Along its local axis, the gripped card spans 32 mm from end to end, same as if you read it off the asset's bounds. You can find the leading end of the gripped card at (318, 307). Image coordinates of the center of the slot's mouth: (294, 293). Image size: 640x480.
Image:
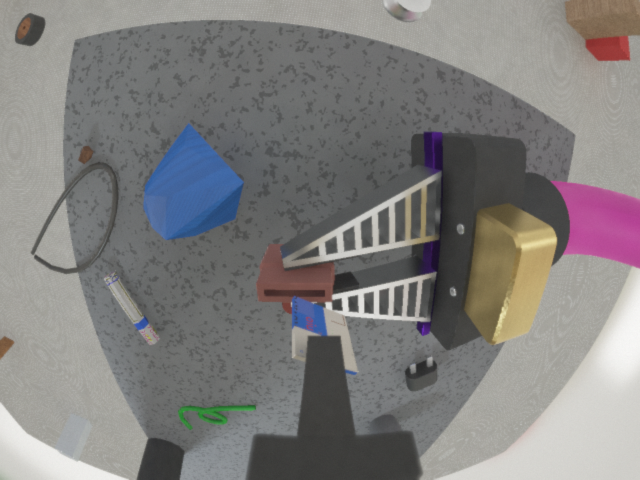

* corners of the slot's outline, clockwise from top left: (263, 289), (324, 290), (324, 296), (264, 296)
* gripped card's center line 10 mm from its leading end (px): (321, 323)
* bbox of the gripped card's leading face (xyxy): [292, 295, 344, 318]
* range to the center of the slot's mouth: 11.4 cm
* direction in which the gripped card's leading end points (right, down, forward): [-0.08, -0.41, 0.91]
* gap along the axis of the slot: 0.13 cm
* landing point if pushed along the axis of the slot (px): (318, 305)
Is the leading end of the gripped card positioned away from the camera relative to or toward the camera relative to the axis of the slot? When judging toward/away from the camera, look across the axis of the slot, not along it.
away
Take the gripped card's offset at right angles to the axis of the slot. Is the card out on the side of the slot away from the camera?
Yes
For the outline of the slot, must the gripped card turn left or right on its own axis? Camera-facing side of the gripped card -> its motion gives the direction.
left
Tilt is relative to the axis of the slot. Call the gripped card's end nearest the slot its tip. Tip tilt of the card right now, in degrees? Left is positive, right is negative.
+5°
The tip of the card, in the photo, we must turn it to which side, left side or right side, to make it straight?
right
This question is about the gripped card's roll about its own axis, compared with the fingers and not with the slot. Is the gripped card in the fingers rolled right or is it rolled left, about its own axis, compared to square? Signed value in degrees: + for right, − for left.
29
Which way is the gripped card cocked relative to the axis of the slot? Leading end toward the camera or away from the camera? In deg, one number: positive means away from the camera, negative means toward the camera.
-2
